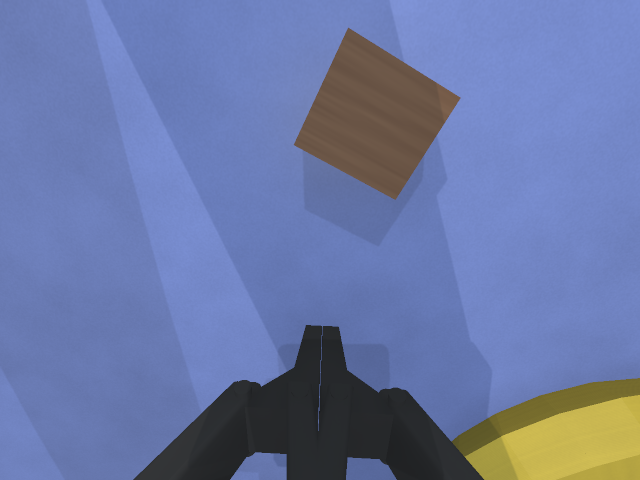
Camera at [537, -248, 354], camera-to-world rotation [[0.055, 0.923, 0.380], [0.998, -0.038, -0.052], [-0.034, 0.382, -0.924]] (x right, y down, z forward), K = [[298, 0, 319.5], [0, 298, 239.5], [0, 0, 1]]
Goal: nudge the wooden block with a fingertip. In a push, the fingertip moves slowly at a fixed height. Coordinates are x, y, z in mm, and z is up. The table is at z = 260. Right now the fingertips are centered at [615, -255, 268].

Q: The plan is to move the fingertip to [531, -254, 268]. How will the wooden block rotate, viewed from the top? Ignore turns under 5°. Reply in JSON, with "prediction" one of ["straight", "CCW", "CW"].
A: {"prediction": "CW"}

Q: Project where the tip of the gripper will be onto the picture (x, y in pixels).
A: [310, 93]

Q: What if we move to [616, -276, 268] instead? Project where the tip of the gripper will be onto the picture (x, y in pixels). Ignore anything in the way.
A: [266, 347]

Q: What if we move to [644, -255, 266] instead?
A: [325, 398]
